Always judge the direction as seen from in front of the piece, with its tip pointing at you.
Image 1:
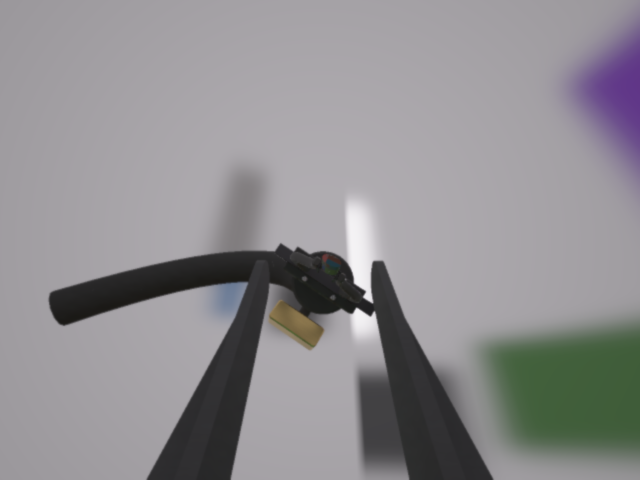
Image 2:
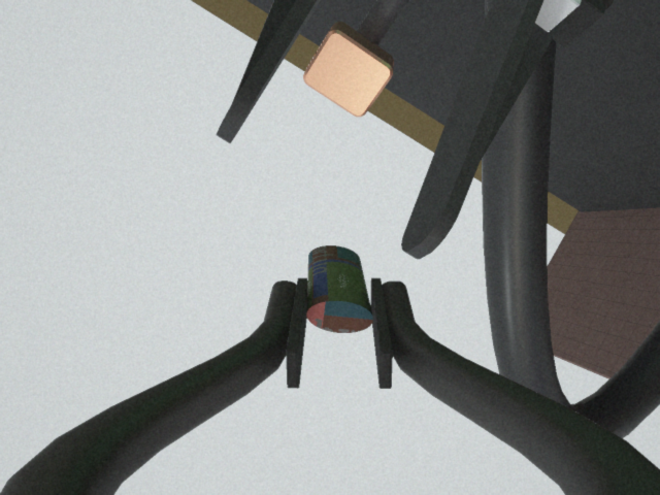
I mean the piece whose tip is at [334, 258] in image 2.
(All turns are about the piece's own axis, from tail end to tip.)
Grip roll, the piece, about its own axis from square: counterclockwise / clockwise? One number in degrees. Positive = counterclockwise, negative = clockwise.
7

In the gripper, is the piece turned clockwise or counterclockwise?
Counterclockwise
